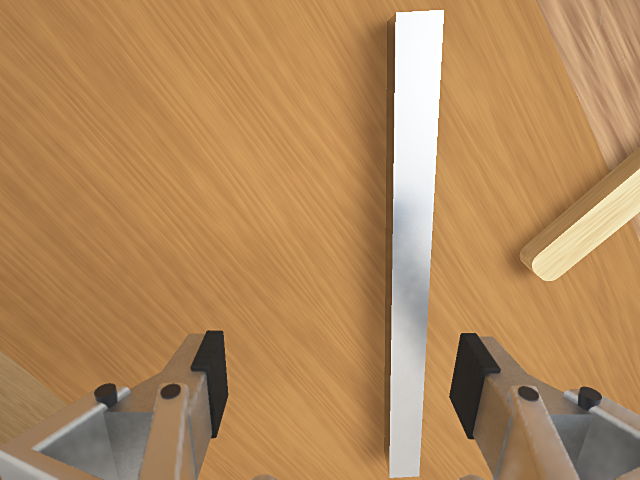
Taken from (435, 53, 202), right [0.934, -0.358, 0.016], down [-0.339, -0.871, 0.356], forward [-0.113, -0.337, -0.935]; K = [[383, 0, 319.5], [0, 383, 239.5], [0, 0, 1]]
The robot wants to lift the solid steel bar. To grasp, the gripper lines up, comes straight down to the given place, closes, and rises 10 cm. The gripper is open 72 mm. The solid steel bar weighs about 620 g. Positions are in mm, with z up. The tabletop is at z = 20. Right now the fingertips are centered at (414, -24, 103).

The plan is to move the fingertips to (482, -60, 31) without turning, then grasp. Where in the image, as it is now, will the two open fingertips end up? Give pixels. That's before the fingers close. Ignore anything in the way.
(412, 282) and (554, 284)

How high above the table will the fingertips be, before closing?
11 mm

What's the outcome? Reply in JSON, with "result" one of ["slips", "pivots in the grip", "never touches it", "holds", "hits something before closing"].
{"result": "hits something before closing"}
